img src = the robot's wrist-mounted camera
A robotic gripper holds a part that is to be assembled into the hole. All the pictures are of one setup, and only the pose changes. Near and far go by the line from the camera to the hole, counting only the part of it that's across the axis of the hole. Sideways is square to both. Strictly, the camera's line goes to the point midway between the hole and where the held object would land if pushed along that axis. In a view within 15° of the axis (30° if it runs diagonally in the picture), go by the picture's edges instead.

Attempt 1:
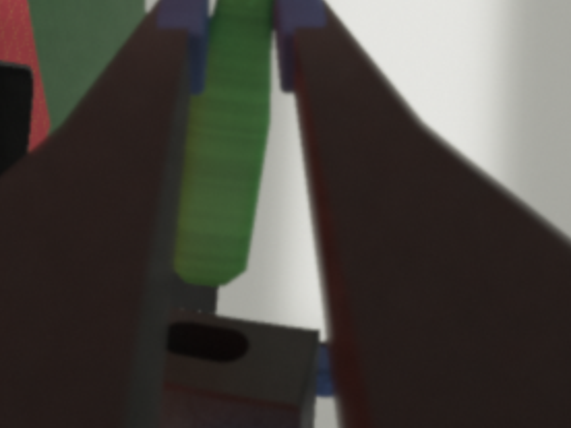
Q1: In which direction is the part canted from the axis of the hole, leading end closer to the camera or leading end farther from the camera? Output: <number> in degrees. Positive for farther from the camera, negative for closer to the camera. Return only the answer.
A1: -11
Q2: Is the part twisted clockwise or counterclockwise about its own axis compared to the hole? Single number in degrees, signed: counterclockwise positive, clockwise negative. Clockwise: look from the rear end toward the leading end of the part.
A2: +14
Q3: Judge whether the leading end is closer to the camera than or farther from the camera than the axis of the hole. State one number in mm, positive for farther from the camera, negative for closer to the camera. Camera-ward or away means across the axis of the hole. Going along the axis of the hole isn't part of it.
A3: +8
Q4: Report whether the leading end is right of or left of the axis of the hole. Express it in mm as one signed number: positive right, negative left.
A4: +1
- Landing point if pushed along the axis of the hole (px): (207, 314)

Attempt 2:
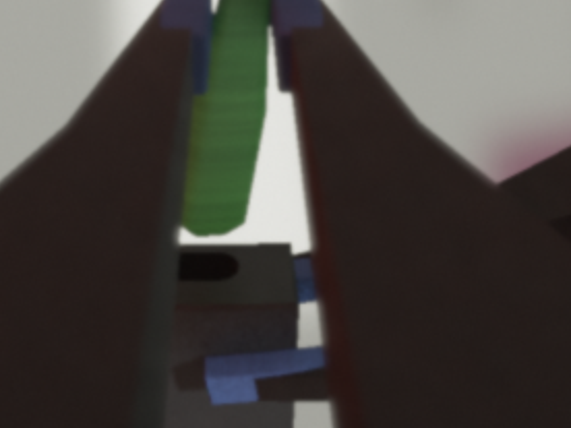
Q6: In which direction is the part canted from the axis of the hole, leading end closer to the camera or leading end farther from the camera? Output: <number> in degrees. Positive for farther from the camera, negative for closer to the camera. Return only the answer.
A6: +6
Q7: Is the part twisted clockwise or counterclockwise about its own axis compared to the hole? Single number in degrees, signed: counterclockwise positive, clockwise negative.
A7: +12
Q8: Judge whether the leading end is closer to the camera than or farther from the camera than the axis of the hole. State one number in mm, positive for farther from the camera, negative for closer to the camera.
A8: 0
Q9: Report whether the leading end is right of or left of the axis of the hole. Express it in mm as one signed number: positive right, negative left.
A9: +3
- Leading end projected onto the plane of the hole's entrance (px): (211, 265)

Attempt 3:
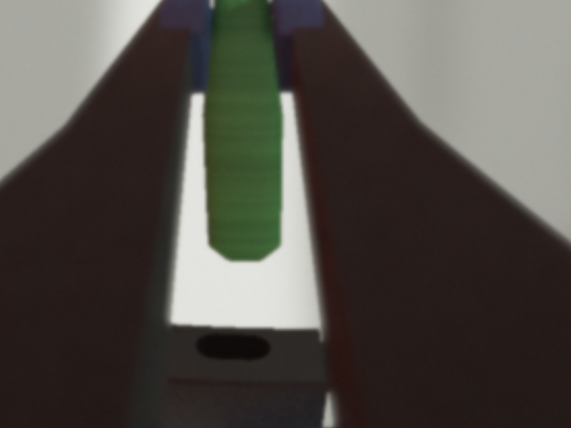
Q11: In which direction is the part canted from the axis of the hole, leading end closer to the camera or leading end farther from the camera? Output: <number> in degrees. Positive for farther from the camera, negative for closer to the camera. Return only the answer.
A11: +6
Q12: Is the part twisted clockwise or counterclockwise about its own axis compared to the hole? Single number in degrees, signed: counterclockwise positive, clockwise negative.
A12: -2
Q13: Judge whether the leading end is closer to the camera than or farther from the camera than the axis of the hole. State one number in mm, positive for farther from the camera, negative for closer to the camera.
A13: -7
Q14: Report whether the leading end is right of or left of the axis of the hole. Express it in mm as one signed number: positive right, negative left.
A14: +1
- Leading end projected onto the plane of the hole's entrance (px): (237, 364)

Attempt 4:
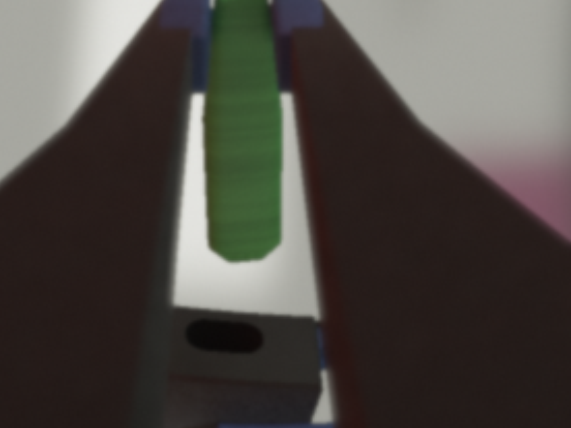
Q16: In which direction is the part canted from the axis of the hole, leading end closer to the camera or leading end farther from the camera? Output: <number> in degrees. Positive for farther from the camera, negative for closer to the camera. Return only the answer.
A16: -4
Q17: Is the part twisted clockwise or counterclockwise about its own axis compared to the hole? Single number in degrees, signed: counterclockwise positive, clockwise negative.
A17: +8
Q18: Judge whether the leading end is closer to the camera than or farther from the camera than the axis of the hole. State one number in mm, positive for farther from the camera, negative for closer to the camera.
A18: +5
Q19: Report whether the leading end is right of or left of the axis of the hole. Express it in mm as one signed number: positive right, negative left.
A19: +1
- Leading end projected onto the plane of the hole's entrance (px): (231, 322)

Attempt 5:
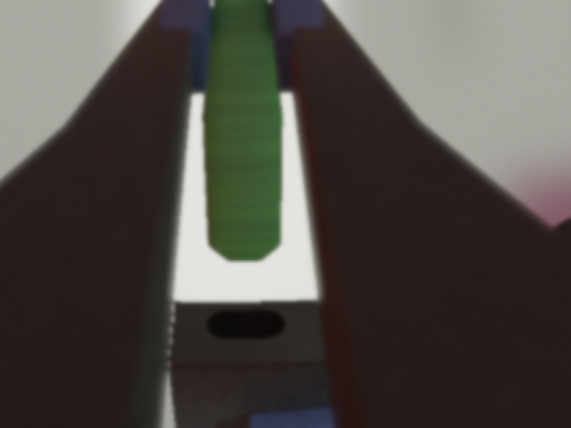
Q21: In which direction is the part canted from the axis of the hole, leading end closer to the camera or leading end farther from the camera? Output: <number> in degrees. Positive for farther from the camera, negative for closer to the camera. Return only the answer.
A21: 0
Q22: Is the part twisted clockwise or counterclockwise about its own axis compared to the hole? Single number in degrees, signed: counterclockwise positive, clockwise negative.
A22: 0
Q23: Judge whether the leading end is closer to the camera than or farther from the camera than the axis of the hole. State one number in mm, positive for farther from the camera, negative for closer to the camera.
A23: 0
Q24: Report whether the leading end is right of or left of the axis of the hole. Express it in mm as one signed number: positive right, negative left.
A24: 0
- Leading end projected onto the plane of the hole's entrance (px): (245, 324)

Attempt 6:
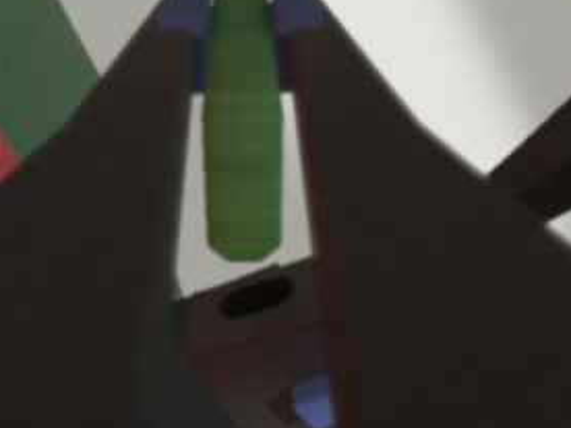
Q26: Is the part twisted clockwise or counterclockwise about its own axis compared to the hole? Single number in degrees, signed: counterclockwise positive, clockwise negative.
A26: 0
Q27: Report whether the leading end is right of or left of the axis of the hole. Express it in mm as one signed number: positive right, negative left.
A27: +3
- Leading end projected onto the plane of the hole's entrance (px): (268, 293)
